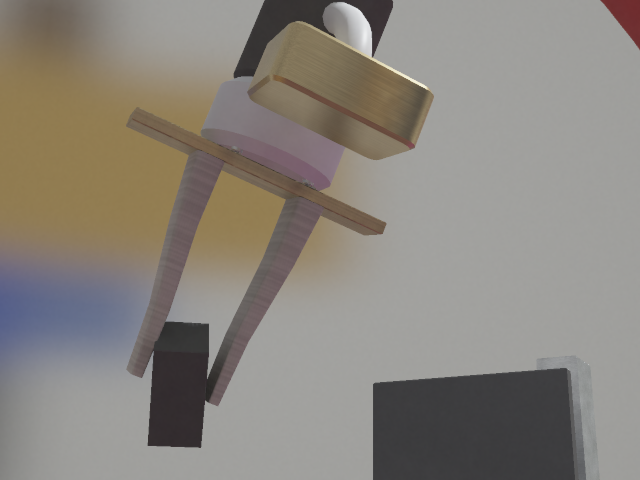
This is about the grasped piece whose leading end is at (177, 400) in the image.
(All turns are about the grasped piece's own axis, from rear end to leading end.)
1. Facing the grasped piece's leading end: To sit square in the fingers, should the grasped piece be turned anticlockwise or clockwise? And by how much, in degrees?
21° clockwise
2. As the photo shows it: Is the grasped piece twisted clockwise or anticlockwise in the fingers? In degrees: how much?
21° anticlockwise
